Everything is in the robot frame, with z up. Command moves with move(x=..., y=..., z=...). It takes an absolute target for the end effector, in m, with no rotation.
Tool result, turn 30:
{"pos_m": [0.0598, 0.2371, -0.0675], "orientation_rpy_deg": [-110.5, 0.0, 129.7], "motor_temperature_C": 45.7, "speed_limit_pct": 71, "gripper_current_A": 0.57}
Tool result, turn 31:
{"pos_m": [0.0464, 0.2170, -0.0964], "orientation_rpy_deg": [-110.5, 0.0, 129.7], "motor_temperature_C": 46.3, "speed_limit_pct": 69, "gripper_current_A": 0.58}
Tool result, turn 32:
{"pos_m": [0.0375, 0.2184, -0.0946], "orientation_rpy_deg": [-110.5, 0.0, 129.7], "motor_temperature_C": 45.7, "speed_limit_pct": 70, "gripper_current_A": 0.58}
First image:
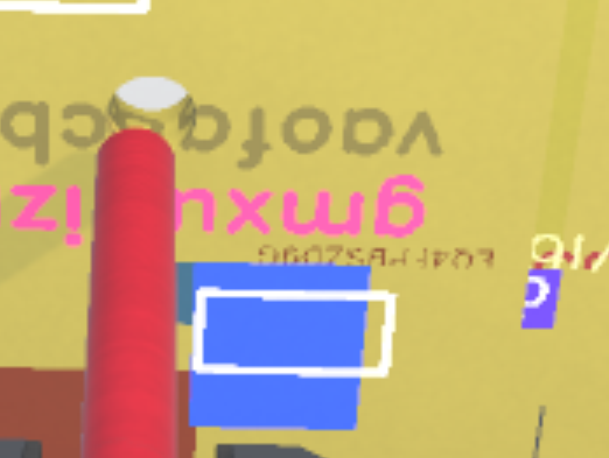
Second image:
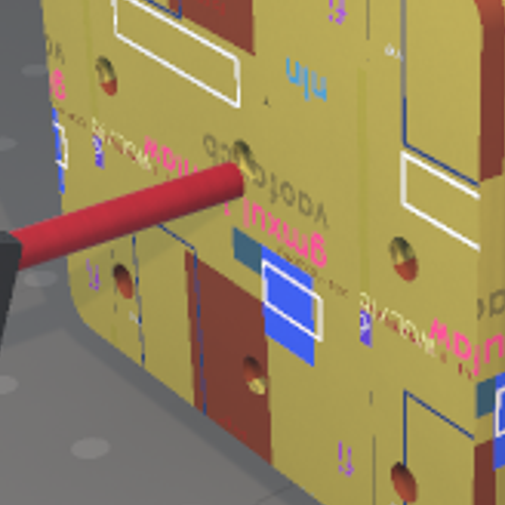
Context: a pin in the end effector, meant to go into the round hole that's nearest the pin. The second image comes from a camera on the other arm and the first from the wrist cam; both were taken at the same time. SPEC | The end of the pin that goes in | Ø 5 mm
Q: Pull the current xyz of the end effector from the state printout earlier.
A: [0.0375, 0.2184, -0.0946]
